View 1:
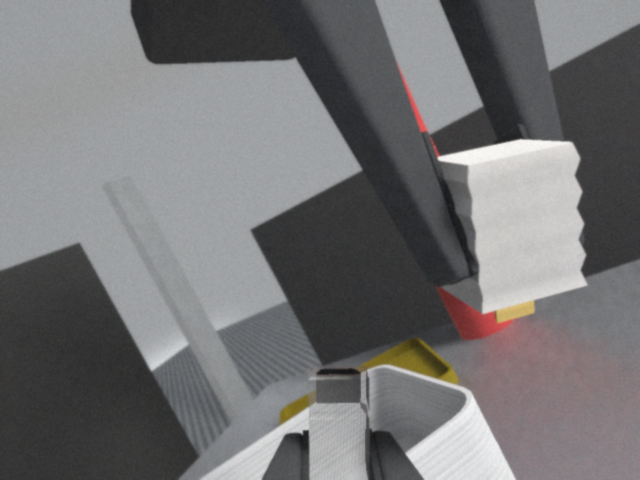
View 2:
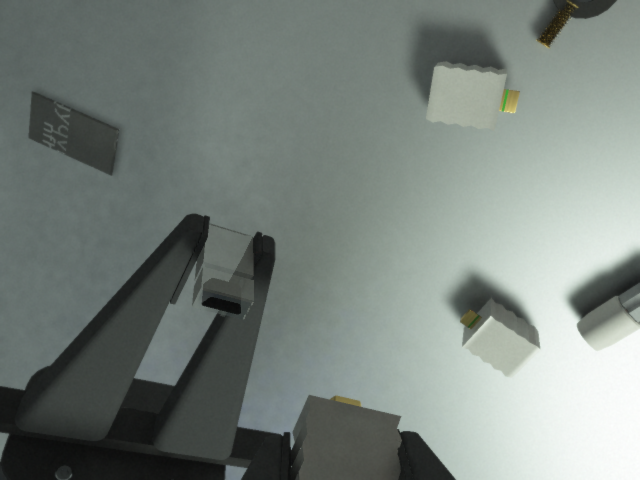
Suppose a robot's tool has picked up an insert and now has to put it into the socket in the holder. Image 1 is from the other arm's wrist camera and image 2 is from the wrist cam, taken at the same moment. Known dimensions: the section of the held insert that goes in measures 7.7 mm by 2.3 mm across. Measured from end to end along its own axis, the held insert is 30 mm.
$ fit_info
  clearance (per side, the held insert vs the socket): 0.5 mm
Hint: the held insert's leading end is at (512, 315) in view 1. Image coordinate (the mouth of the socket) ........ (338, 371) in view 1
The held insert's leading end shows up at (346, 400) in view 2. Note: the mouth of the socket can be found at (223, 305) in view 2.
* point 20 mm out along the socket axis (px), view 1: (337, 270)
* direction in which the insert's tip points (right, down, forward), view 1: [0.17, 0.95, 0.25]
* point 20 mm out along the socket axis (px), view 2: (219, 383)
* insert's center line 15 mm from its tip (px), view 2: (342, 465)
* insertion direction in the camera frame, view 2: [-0.11, -0.63, 0.77]
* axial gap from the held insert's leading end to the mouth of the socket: 12.5 mm
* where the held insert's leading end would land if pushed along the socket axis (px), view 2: (339, 355)
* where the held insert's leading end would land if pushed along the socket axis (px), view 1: (510, 381)

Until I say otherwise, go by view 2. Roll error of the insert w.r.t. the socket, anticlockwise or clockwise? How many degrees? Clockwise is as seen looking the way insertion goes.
anticlockwise, 12°

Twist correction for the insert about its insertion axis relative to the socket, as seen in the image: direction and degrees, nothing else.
clockwise 12°

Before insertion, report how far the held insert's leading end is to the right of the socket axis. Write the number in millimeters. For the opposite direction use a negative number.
25.0

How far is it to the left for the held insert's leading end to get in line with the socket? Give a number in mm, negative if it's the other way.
25.0

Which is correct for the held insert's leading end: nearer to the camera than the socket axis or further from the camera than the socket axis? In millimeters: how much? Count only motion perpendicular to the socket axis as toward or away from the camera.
further, 20.2 mm

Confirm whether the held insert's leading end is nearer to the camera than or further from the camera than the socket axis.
further

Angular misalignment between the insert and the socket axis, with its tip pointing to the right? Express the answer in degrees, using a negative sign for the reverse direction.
12

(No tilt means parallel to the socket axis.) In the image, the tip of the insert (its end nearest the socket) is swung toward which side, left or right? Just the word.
right

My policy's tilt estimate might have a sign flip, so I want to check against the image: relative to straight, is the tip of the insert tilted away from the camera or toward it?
The tip is tilted toward the camera.

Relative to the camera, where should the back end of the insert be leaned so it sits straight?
Toward the camera

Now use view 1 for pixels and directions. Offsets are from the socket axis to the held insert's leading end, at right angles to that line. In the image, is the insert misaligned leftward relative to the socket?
No

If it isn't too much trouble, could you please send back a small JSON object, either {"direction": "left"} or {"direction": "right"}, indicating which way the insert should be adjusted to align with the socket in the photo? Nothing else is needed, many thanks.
{"direction": "left"}
